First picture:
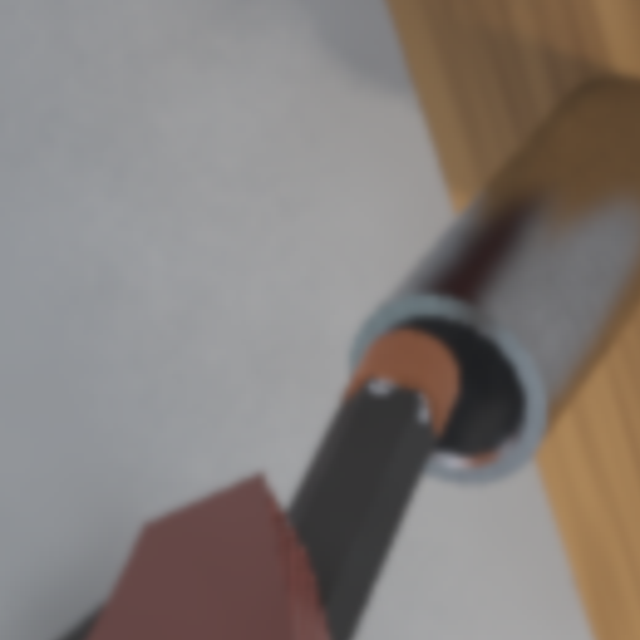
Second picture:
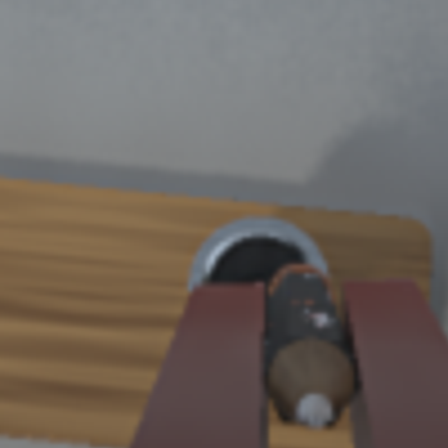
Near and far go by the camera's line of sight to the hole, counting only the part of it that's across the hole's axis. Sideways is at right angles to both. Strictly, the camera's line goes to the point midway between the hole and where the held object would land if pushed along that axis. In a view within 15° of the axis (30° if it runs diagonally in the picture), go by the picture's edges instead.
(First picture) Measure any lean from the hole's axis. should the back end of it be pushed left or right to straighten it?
left
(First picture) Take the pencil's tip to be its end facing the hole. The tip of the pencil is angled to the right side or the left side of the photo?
It is angled to the left side.
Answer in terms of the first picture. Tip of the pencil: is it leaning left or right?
Left.
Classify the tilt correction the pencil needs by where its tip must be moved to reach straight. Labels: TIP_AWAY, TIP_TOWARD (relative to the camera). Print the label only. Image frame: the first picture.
TIP_TOWARD
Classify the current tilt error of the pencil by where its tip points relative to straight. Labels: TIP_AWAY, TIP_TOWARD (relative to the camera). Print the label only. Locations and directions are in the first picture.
TIP_AWAY
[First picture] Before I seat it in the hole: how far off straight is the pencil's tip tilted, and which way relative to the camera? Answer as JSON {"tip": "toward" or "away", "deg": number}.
{"tip": "away", "deg": 12}
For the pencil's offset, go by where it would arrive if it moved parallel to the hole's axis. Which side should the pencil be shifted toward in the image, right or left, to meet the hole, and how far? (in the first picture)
Right, 3.2 mm
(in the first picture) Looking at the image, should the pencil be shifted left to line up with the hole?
No
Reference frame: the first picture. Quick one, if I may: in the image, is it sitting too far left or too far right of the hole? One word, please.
left
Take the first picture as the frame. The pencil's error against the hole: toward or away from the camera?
Toward
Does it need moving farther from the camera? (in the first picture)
Yes.
